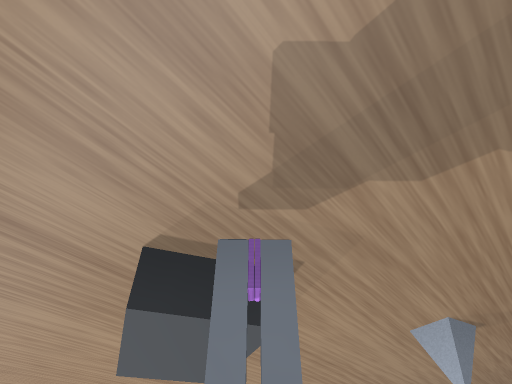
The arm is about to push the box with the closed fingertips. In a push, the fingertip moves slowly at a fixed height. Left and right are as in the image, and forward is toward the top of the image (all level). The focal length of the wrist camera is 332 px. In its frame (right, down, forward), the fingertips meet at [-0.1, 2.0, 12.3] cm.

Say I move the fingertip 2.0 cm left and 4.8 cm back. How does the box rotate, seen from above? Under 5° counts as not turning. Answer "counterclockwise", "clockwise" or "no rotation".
no rotation

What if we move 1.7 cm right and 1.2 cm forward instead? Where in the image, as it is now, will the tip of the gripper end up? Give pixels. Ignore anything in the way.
[304, 225]
